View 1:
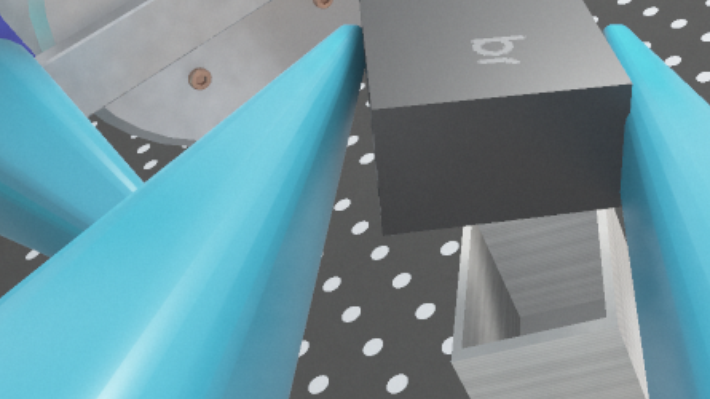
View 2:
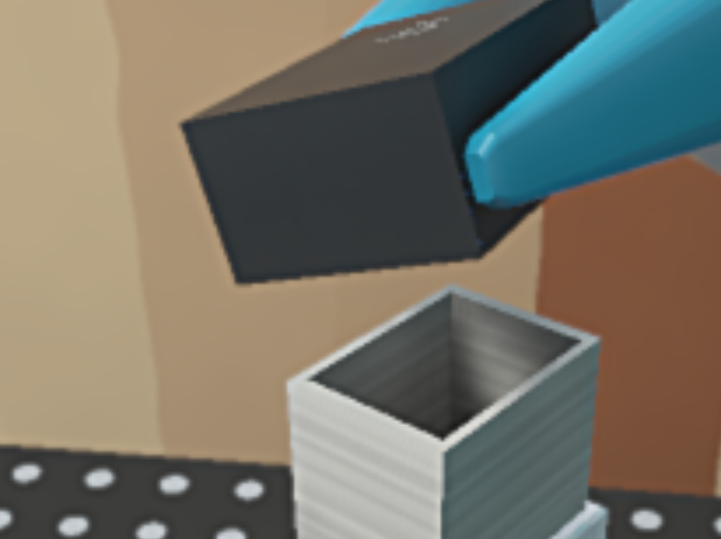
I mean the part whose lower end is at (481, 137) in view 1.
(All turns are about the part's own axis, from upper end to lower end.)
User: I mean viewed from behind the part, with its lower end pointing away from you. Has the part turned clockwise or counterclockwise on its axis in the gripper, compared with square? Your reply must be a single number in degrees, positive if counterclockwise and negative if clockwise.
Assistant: 11

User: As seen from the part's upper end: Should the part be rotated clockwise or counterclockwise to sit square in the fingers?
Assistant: Clockwise

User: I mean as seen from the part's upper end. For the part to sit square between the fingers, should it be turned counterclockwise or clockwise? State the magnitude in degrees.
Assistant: Clockwise, 11°
